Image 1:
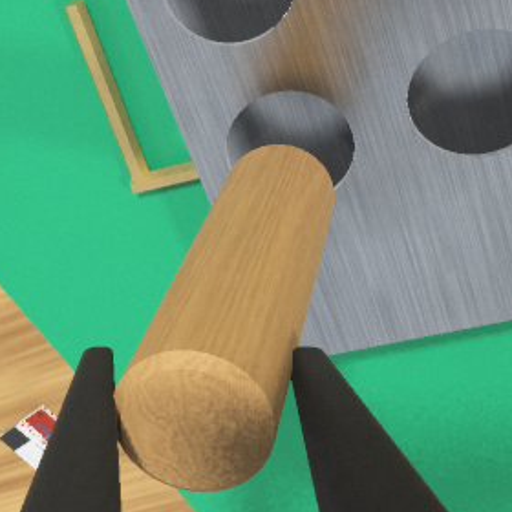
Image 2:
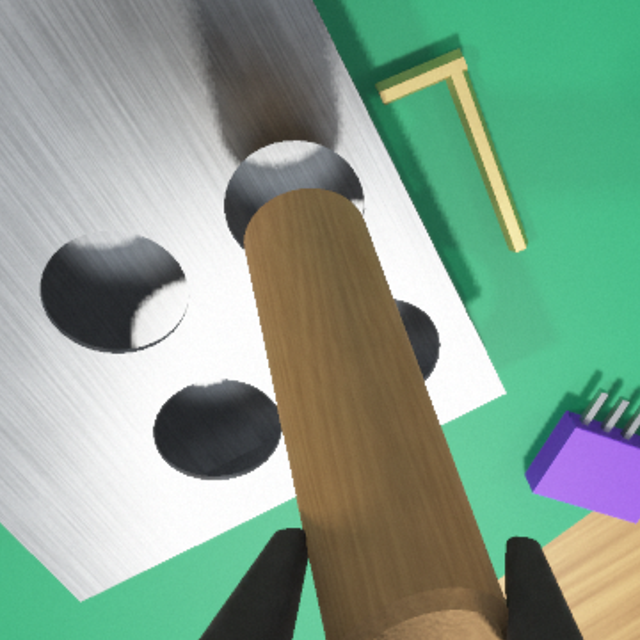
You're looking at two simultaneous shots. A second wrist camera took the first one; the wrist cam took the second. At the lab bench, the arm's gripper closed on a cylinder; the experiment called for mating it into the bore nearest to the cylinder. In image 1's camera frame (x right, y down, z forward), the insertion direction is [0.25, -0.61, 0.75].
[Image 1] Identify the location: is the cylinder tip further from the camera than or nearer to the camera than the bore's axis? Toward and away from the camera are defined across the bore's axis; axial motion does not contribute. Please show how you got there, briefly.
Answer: Image 1: tip at [279, 194], bore at [289, 150]
Image 2: tip at [305, 235], bore at [295, 207]
Let g be the gap along the axis, d the offset away from image 1's camera, and s the offset to the right in image 1
s ≈ -0.1 mm
In image 1 it looks 10.2 mm out along the axis: 0.46 g + 0.89 d = 10.2
In image 2 it looks 6.1 mm out along the axis: 0.41 g - 0.89 d - 0.22 s = 6.1
Solving: g = 18.7 mm, d = 1.8 mm
Answer: Further
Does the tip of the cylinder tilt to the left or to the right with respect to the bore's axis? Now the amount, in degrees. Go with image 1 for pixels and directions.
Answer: Right, 3 degrees
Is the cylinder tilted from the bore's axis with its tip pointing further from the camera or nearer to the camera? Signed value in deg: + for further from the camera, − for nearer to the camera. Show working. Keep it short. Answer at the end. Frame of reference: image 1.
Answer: Tip at [279, 194]
50 mm back along its center line: [244, 285]
If it were straight, that would be at [252, 321]
The difference has a component of 32.4 px nearer to the camera
At about 4.25 px/mm, that's 32.4 / 4.25 = 7.6 mm
Its rear end leans asin(7.6 / 50) = 9° that way, so its tip points further from the camera
Answer: 9
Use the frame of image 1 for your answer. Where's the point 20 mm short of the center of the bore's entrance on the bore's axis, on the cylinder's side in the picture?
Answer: [280, 191]
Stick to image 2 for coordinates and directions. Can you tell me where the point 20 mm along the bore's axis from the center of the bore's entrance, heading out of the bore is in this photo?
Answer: [305, 246]
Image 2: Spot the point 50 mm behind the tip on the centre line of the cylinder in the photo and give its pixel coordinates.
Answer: [352, 398]
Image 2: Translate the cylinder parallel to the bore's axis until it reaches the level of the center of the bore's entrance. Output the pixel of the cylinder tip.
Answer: [296, 199]
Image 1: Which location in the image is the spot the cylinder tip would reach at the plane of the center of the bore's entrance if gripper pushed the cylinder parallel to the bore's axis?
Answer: [287, 157]
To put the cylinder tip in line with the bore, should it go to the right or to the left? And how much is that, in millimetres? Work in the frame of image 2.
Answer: Left, 0.5 mm
